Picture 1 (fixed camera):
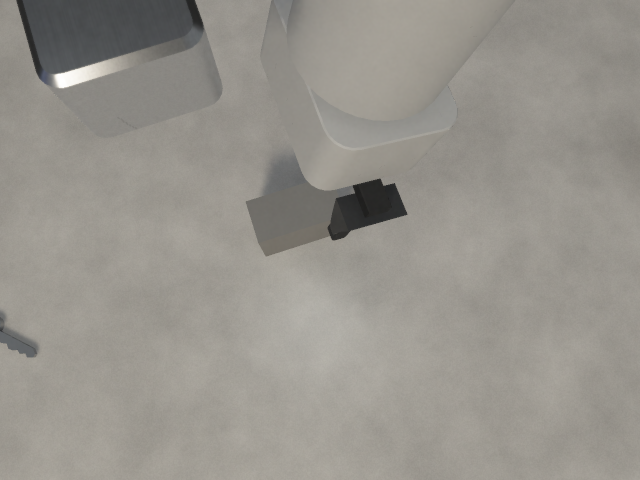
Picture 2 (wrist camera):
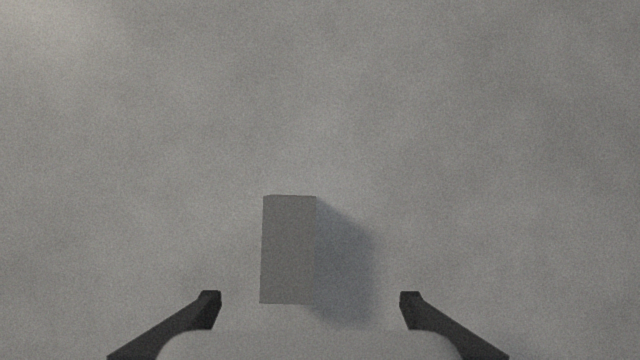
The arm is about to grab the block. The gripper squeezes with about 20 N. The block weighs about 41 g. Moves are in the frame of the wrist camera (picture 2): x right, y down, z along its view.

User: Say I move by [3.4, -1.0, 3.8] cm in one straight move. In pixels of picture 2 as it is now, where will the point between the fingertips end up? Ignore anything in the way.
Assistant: [383, 252]

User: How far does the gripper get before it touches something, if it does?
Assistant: About 4.0 cm
